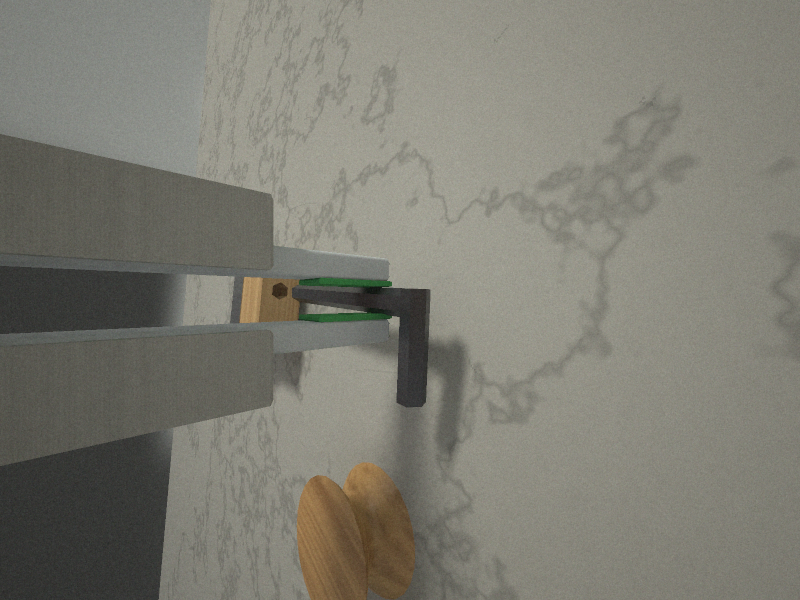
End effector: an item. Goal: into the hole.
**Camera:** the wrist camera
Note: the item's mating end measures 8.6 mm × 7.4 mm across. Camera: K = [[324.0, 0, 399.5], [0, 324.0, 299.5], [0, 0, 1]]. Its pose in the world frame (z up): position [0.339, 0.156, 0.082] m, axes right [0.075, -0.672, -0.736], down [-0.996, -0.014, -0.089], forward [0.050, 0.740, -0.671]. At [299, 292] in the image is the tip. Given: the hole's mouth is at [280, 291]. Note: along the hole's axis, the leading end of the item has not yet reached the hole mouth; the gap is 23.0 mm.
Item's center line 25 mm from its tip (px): [324, 295]
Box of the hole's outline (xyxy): [272, 282, 287, 299]
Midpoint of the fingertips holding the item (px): [380, 300]
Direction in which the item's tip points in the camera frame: [-0.64, -0.06, 0.76]
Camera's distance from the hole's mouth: 17.9 cm
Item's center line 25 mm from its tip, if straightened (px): [326, 292]
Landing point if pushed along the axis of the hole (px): [279, 292]
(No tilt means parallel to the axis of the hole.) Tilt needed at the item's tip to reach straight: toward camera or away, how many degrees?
Toward, 2°
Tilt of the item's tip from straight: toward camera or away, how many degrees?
Away, 2°
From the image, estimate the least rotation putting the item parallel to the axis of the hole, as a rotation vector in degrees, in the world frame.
[2, 0, 3]
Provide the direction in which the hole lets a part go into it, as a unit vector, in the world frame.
[0.00, 1.00, 0.00]
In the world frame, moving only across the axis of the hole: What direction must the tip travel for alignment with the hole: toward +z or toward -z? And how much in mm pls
0.1 mm -z
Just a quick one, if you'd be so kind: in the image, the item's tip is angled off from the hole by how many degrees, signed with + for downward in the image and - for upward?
-2°
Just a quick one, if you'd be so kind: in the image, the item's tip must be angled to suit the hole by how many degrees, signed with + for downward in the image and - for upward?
+2°
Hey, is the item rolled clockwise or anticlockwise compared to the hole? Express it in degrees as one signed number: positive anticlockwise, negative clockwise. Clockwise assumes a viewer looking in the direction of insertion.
5
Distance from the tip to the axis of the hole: 1.0 mm
